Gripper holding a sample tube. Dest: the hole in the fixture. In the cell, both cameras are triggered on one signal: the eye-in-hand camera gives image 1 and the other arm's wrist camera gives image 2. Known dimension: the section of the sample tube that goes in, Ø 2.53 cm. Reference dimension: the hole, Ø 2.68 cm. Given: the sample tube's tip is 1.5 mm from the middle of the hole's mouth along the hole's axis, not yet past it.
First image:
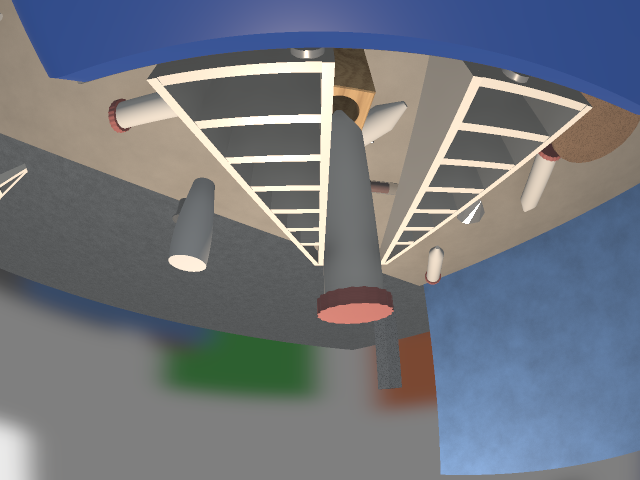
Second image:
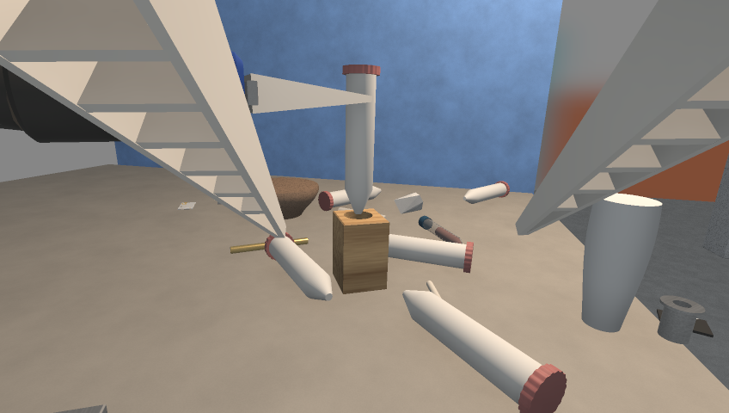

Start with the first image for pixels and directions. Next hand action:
It's lined up and straight, so guide it straight in.

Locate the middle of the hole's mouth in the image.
[338, 112]

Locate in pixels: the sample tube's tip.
[338, 113]

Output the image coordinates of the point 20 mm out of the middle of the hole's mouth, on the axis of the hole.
[340, 132]

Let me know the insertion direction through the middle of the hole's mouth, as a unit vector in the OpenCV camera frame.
[-0.02, -0.87, 0.49]

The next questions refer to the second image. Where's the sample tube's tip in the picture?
[358, 213]

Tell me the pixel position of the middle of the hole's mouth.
[358, 214]

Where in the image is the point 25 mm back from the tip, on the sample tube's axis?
[358, 186]

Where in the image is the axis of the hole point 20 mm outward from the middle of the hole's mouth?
[358, 193]

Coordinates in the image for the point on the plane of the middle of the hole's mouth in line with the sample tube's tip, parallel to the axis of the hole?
[358, 214]

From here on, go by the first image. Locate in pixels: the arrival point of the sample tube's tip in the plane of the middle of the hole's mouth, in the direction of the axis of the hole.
[338, 112]
